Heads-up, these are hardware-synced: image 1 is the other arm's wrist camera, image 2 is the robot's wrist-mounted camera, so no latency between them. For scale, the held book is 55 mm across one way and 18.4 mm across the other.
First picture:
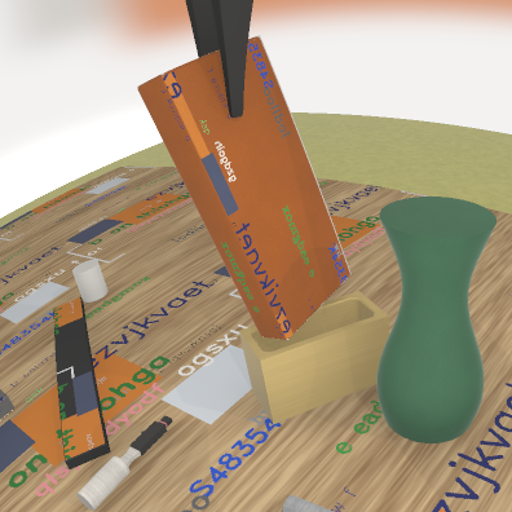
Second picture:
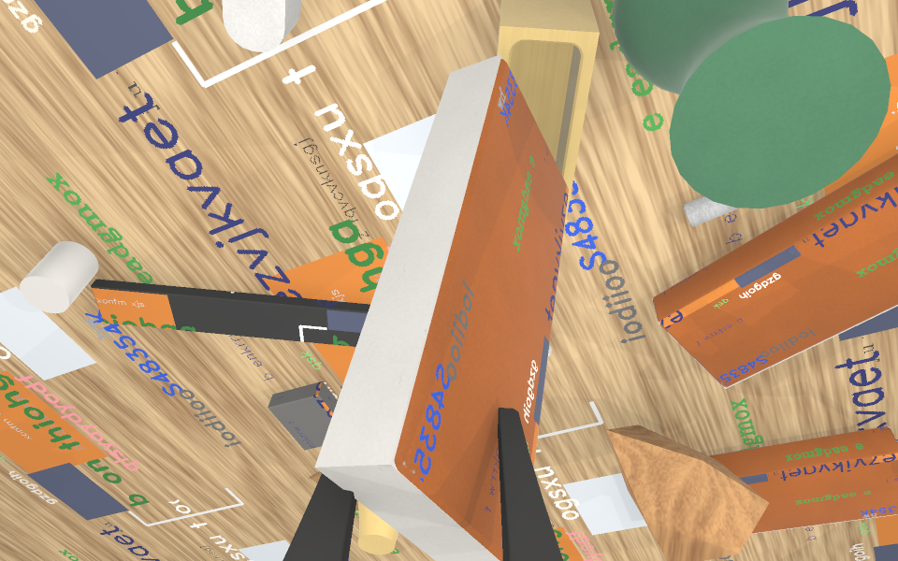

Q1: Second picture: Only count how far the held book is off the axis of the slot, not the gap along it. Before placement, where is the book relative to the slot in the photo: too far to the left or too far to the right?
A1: It's too far to the left.
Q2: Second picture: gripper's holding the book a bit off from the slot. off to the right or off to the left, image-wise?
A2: to the left
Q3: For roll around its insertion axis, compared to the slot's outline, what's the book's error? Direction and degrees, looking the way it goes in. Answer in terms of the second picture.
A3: Counterclockwise 28.6°
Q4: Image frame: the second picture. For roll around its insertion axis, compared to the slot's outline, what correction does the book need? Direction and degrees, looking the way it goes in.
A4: Clockwise 28.6°
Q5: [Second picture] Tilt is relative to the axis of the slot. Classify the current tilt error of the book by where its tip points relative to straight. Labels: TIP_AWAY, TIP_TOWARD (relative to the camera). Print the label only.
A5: TIP_TOWARD
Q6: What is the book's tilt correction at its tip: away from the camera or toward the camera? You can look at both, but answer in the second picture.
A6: The tip needs 11.8° away from the camera.
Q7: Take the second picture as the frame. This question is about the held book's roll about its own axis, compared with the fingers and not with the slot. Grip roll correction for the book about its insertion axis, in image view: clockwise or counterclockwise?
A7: clockwise
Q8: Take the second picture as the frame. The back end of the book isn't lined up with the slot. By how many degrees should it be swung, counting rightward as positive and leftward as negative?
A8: +7.8°
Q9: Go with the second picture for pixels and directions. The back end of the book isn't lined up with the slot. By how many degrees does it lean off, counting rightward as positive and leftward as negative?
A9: -7.8°
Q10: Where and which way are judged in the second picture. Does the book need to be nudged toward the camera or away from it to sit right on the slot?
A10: Away from it
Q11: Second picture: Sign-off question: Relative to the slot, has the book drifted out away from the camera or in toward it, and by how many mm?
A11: In toward the camera, 1.9 mm
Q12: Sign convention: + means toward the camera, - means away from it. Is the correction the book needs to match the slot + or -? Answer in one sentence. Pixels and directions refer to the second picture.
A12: The correction is -.
